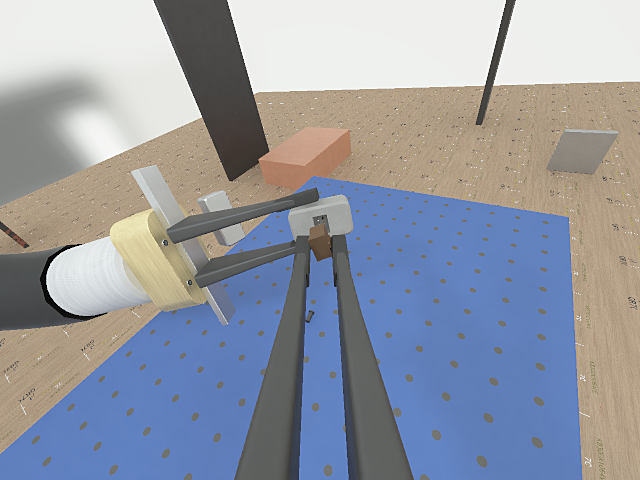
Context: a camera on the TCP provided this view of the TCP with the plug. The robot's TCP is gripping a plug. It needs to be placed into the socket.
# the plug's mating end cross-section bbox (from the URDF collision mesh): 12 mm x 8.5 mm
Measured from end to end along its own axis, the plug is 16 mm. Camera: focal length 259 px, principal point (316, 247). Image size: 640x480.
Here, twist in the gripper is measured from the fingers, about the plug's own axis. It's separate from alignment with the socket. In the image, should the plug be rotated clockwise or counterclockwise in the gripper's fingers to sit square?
clockwise
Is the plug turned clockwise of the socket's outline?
No.
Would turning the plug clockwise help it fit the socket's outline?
Yes.
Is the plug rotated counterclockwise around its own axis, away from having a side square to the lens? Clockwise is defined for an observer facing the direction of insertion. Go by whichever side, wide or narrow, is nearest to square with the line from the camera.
yes
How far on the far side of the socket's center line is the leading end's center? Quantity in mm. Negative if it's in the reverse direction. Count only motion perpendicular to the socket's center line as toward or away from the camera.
-2
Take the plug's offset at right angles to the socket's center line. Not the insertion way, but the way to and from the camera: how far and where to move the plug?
2 mm farther from the camera
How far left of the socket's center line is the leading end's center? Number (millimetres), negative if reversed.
1
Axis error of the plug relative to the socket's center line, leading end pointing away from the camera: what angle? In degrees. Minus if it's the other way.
-5
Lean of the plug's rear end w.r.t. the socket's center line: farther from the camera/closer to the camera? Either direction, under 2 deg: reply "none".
farther
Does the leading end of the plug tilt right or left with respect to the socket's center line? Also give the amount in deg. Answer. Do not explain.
0 deg
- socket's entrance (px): (321, 224)
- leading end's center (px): (320, 234)
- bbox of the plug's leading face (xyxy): [309, 222, 331, 245]
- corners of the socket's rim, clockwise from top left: (312, 217), (326, 214), (330, 232), (316, 235)
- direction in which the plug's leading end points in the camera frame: [0.01, -0.50, 0.87]
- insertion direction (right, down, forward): [0.01, -0.42, 0.91]
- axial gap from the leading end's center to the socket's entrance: 21 mm
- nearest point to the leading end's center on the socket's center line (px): (321, 237)
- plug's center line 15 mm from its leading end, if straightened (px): (320, 245)
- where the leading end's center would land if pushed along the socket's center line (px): (320, 222)
